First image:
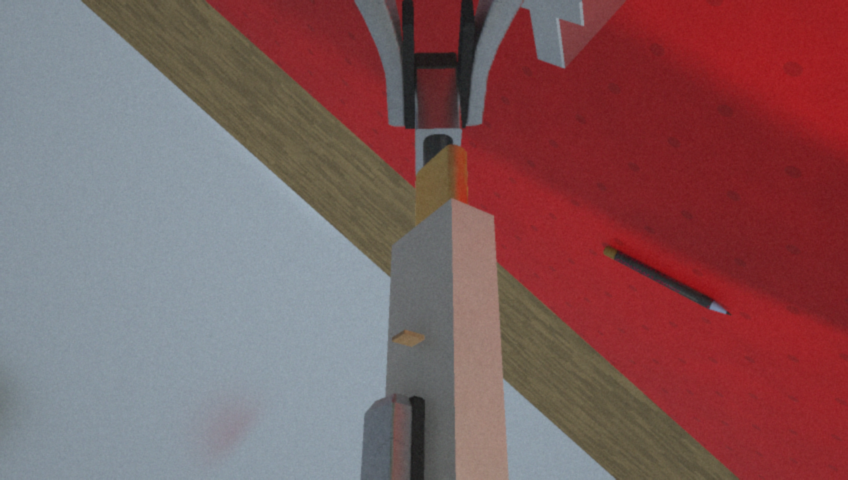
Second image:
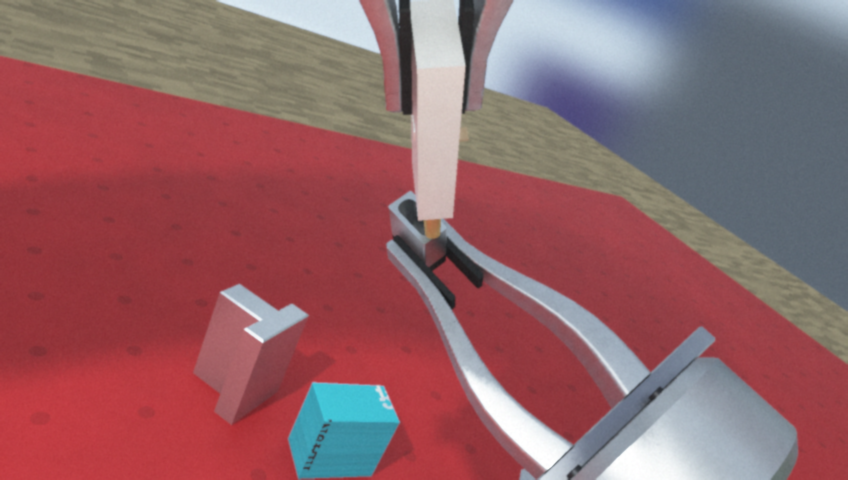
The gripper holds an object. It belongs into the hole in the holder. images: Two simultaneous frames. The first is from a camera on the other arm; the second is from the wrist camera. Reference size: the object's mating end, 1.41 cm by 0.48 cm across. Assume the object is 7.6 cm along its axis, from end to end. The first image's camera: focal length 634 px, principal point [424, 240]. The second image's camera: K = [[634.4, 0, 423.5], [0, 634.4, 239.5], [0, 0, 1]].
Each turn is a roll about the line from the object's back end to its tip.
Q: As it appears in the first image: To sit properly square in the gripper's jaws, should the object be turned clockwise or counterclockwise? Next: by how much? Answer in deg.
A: clockwise, 4°
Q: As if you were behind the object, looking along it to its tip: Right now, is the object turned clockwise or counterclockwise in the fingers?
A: counterclockwise
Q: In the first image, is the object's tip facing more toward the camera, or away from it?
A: away
